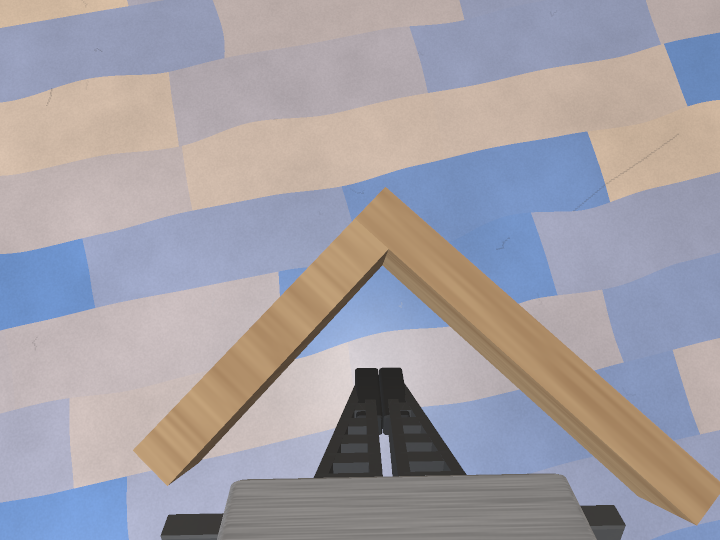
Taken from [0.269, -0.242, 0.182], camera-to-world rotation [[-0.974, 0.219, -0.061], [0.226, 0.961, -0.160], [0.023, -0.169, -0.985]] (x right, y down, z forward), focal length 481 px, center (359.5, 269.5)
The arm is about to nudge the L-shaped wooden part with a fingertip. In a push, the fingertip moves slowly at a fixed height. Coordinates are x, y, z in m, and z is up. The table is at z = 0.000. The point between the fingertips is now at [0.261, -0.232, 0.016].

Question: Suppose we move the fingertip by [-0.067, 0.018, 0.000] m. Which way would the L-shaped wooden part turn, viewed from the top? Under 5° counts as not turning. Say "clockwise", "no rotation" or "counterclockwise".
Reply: counterclockwise

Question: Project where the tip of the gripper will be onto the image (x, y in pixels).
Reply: [581, 384]

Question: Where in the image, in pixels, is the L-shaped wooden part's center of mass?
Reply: [416, 347]

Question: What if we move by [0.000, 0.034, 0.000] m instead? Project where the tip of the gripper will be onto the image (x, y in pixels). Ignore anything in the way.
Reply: [402, 479]

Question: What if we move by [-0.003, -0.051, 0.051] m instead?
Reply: [353, 183]
